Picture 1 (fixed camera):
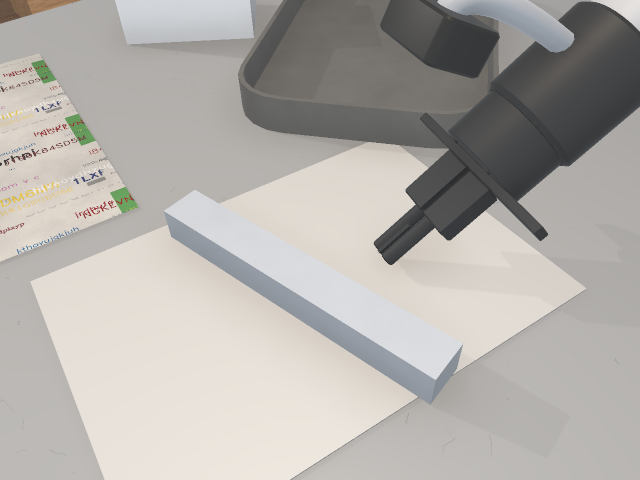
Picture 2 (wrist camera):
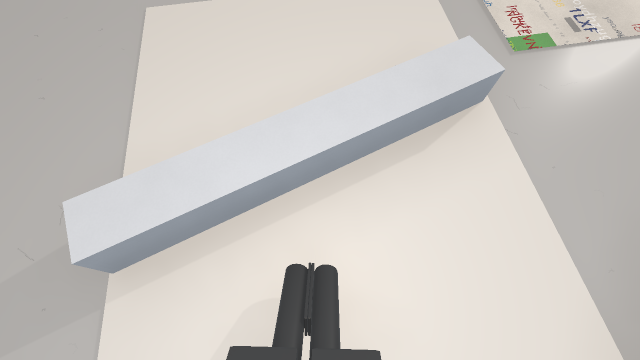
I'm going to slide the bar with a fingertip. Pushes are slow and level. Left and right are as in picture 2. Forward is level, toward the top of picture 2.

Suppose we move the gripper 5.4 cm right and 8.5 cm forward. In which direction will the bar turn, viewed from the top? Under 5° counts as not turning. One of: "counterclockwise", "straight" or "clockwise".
counterclockwise

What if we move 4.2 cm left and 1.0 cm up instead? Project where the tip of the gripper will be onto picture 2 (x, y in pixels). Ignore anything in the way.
(202, 267)

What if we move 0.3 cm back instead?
(311, 277)

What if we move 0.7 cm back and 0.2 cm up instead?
(311, 287)

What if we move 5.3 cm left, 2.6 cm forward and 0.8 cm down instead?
(202, 216)
